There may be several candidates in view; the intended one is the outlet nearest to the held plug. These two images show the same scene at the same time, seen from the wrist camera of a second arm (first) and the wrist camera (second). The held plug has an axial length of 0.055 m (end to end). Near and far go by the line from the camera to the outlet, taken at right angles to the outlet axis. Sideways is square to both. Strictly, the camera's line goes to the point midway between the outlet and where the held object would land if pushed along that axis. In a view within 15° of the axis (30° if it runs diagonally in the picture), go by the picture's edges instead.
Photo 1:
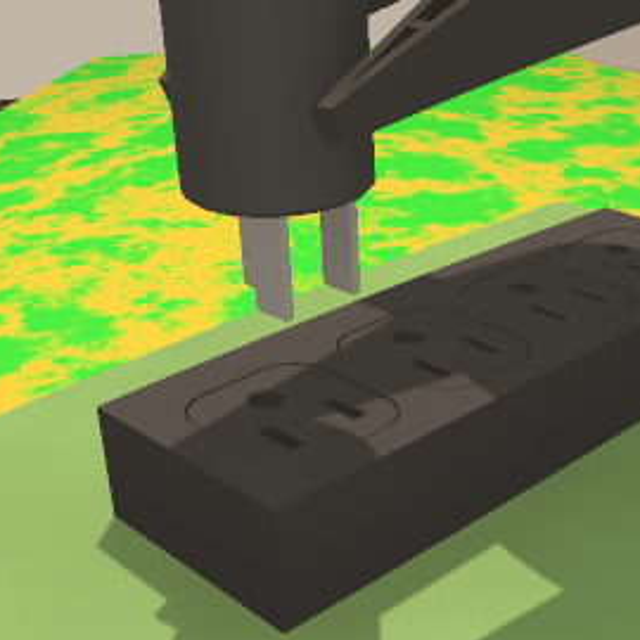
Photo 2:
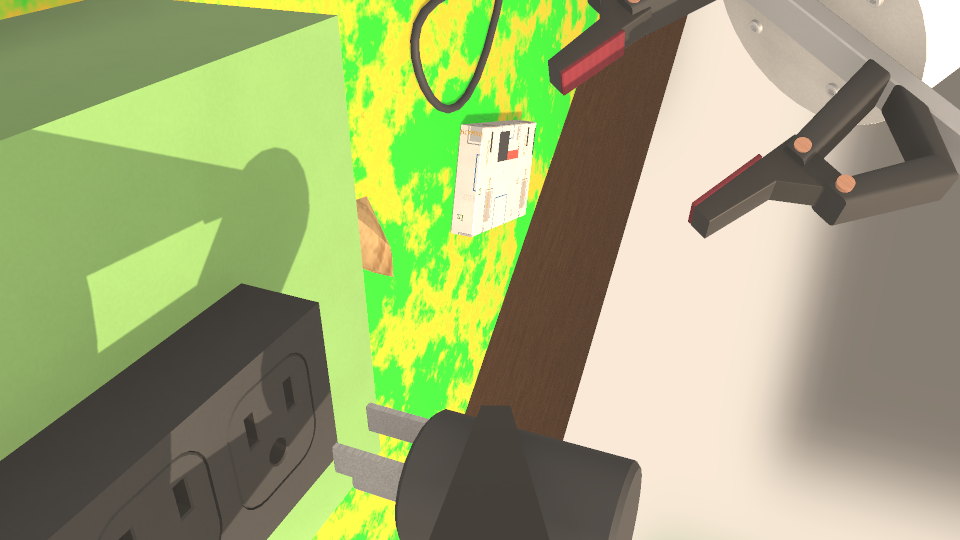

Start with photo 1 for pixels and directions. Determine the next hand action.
It's lined up and straight, so guide it straight in.
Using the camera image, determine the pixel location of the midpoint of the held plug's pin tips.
(286, 293)
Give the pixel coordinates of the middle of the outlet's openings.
(291, 410)
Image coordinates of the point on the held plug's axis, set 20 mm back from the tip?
(276, 162)
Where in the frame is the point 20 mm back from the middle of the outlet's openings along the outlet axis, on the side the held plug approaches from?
(283, 289)
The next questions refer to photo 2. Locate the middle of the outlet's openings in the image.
(275, 430)
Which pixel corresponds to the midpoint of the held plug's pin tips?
(354, 455)
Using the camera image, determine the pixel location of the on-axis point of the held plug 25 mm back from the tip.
(467, 490)
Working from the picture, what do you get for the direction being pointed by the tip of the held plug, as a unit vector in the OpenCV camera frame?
[-0.92, -0.18, 0.35]
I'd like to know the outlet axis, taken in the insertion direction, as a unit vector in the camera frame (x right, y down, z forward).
[-0.92, -0.19, 0.35]
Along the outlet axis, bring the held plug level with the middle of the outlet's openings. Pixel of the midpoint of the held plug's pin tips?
(274, 429)
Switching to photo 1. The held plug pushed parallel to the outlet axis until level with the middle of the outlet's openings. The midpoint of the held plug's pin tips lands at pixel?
(293, 410)
